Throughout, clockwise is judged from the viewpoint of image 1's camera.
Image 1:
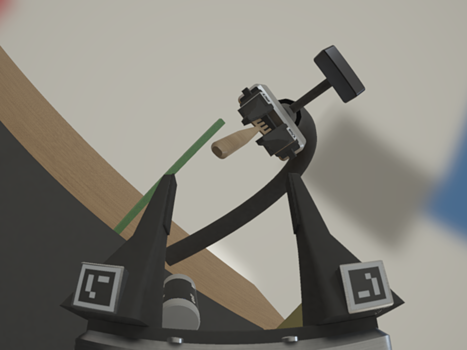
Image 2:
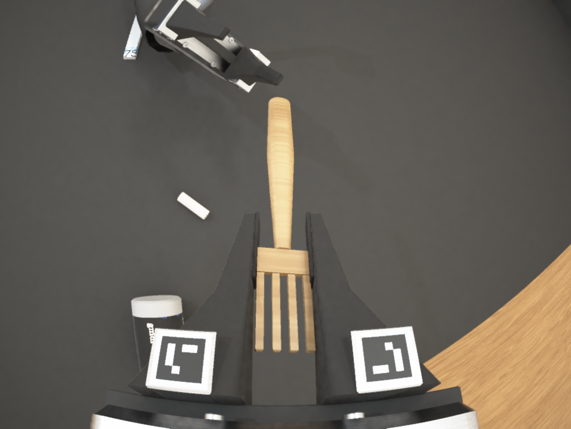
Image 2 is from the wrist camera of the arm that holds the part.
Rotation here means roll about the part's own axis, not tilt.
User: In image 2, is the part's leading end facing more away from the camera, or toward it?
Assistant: away

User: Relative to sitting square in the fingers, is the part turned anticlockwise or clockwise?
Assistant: anticlockwise

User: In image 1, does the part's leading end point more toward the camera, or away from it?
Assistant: toward
